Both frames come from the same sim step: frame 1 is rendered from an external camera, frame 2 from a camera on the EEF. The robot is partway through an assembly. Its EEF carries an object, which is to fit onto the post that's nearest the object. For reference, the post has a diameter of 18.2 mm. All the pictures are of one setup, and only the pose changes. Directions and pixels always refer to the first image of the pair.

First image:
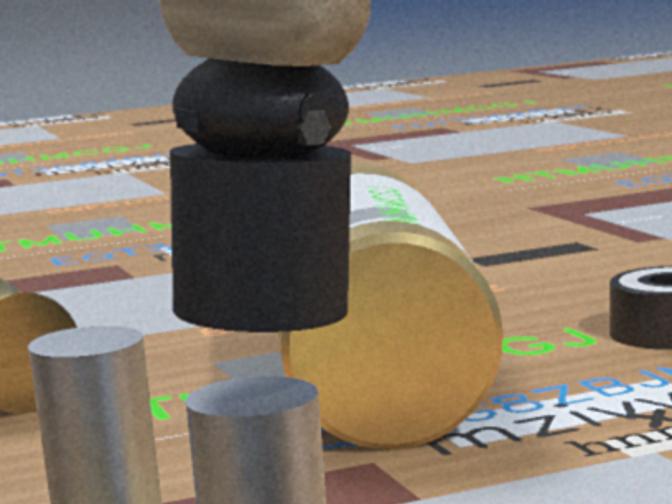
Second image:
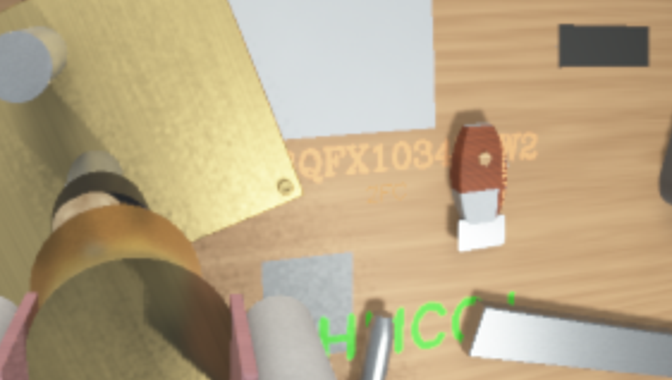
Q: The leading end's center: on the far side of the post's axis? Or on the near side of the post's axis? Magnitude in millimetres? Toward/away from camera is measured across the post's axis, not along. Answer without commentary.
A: 4.9 mm to the far side
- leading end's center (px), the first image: (260, 312)
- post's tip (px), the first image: (251, 395)
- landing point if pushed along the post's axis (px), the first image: (266, 384)
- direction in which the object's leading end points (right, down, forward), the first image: [-0.02, 0.94, 0.33]
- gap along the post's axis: 10.2 mm

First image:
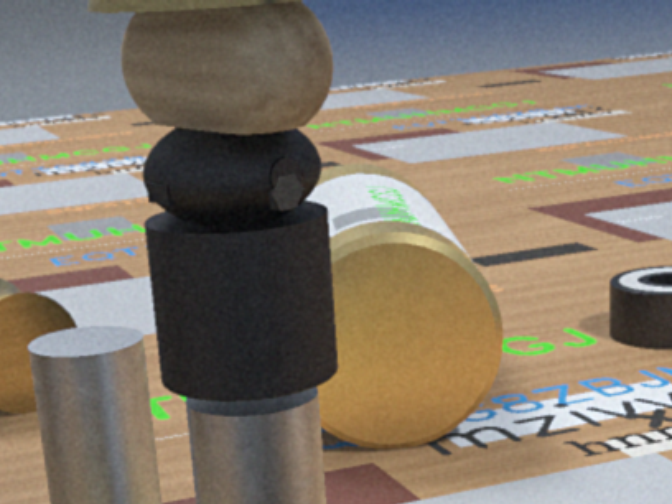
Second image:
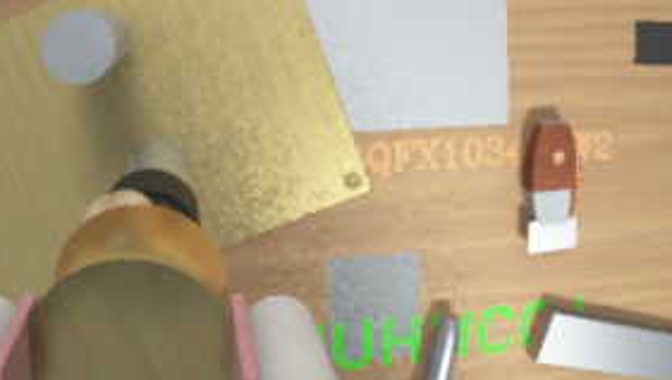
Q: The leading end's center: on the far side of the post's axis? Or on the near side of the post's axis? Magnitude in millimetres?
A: 0.0 mm
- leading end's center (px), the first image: (250, 375)
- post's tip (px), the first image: (251, 395)
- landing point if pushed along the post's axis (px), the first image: (251, 395)
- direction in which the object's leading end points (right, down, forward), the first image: [0.06, 0.93, 0.36]
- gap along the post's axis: 2.9 mm

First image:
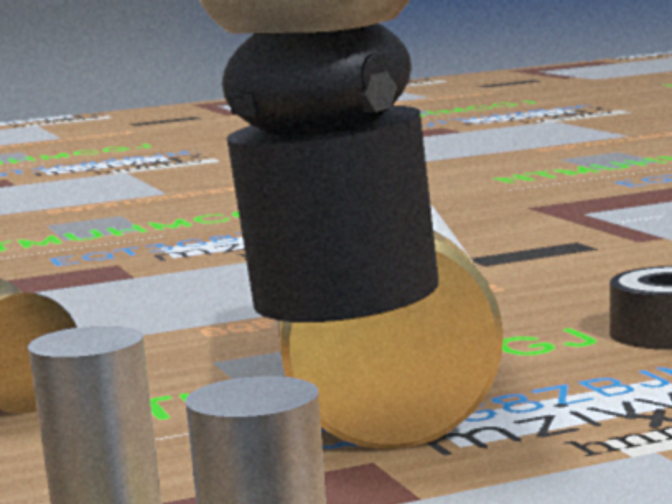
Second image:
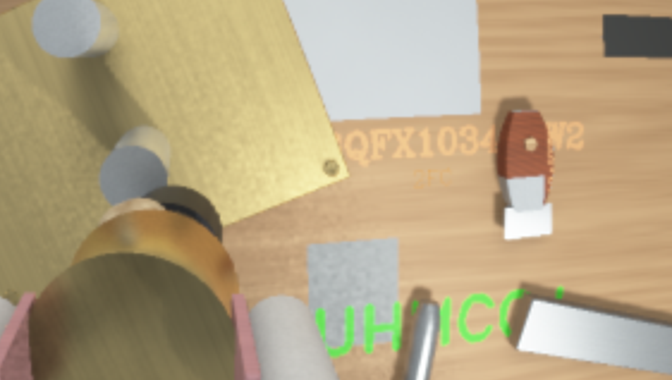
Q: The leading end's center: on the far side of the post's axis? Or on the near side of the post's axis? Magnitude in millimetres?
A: 7.9 mm to the near side
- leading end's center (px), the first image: (346, 295)
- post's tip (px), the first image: (251, 395)
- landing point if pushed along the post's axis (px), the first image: (352, 405)
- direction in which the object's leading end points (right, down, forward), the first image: [0.13, 0.92, 0.38]
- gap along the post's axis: 14.8 mm

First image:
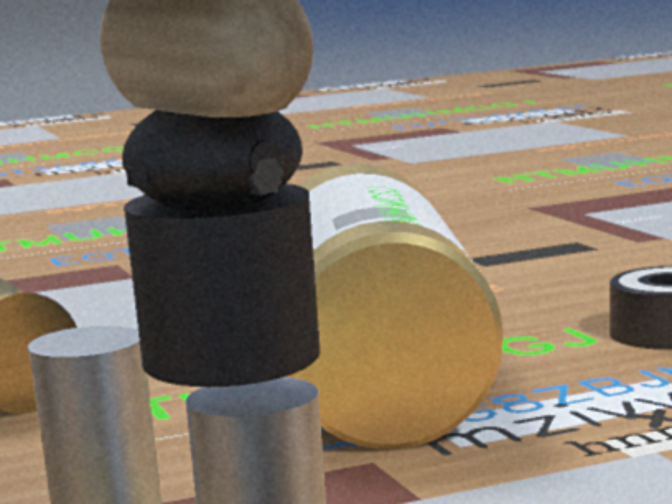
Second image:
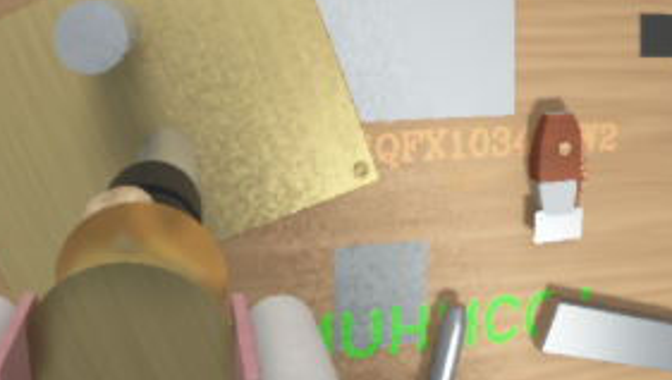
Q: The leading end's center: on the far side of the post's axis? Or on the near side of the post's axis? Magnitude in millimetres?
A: 0.5 mm to the near side
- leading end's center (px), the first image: (231, 360)
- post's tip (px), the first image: (251, 395)
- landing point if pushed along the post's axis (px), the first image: (235, 398)
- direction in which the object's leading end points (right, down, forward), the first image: [0.06, 0.92, 0.38]
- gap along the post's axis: 5.4 mm
